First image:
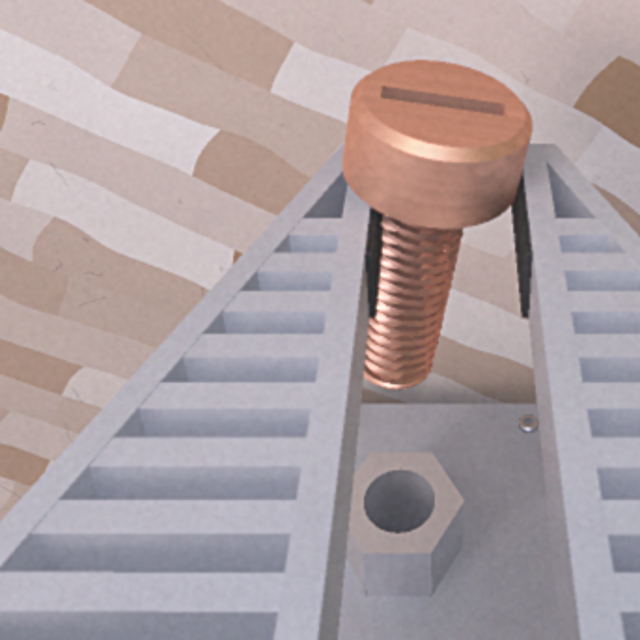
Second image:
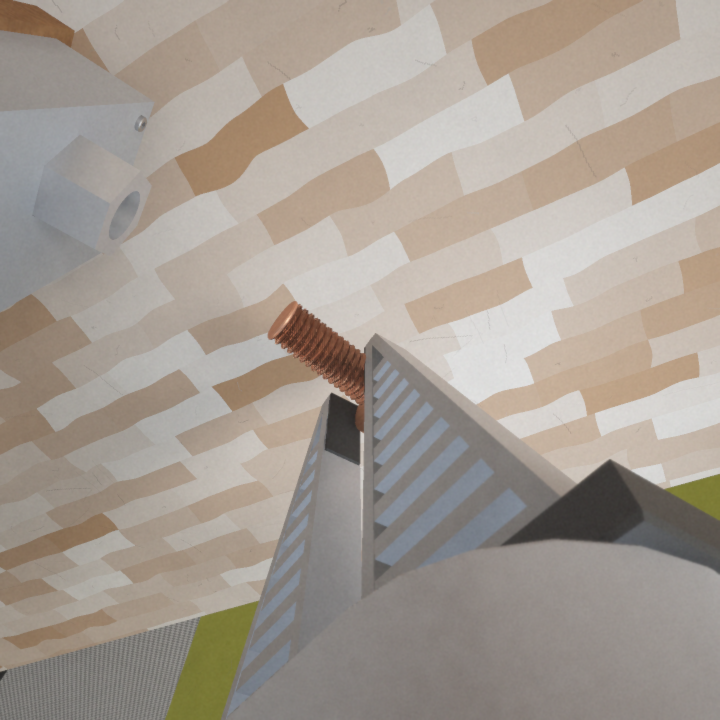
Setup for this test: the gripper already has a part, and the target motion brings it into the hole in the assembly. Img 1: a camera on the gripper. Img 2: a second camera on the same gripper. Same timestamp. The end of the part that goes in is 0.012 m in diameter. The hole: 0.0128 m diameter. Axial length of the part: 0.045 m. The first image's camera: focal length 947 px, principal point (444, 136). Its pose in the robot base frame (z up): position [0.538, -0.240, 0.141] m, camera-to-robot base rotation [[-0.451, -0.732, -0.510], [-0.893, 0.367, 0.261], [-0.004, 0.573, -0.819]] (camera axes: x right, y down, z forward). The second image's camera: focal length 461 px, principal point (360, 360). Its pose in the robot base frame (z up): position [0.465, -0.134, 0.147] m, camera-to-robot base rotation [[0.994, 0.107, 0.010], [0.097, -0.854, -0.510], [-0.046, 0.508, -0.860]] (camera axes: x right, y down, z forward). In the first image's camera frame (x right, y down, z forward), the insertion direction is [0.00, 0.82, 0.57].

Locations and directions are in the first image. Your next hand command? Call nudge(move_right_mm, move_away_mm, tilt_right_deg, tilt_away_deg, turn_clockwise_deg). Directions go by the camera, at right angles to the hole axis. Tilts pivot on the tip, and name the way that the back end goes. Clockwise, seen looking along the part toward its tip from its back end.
nudge(-0.1, 5.4, -10, -2, 0)
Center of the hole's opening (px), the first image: (399, 500)
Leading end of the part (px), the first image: (393, 360)
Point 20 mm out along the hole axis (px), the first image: (395, 428)
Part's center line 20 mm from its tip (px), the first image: (413, 258)
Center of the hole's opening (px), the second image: (124, 215)
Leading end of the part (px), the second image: (280, 318)
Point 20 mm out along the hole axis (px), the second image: (204, 261)
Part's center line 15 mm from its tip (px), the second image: (327, 353)
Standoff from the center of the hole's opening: 42.5 mm
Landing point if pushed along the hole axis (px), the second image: (112, 223)
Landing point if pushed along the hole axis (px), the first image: (401, 527)

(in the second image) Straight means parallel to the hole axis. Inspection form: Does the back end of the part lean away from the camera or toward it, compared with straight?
The back end leans 7° away from the camera.

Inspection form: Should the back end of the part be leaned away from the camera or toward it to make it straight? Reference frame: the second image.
The back end should be leaned 7° toward the camera.
